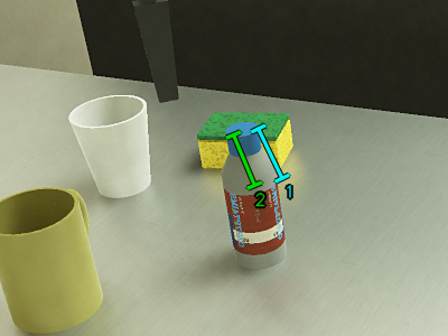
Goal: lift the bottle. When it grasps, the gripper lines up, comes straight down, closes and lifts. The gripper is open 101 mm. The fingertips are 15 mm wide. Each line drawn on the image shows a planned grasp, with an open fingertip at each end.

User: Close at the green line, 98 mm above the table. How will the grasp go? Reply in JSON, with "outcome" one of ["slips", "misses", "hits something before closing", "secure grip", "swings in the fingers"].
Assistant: {"outcome": "secure grip"}
